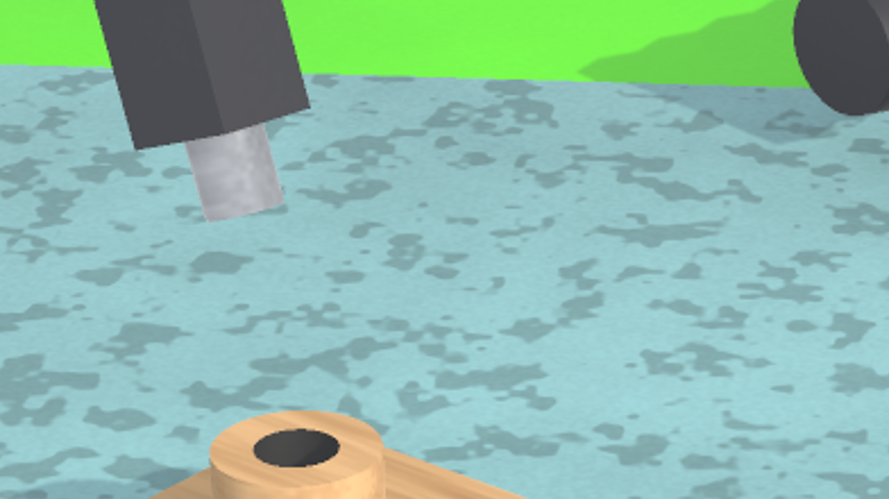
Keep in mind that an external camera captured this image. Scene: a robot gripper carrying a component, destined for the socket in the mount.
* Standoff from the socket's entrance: 18.1 mm
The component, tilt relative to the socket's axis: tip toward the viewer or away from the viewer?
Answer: Toward
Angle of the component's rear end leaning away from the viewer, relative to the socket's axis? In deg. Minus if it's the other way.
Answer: +19
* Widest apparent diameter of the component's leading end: 81 px
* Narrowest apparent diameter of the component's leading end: 7 px
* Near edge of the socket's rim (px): (297, 467)
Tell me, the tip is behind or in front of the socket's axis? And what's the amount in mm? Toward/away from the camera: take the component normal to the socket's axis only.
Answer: Behind, 5.5 mm
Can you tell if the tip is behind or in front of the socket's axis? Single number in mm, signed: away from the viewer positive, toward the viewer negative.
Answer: +5.5
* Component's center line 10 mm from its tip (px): (211, 87)
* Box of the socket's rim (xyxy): [253, 429, 339, 467]
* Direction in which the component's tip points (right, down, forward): [0.23, 0.95, 0.20]
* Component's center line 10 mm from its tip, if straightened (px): (238, 92)
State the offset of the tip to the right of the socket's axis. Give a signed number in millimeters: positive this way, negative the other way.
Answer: -2.9
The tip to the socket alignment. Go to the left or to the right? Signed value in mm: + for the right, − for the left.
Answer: +2.9
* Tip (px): (245, 211)
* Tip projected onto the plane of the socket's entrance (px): (257, 419)
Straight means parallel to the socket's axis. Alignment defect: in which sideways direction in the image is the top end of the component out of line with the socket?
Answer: Left
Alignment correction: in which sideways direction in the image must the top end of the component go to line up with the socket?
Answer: Right
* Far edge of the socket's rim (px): (295, 429)
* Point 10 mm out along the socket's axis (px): (290, 333)
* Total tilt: 22 degrees
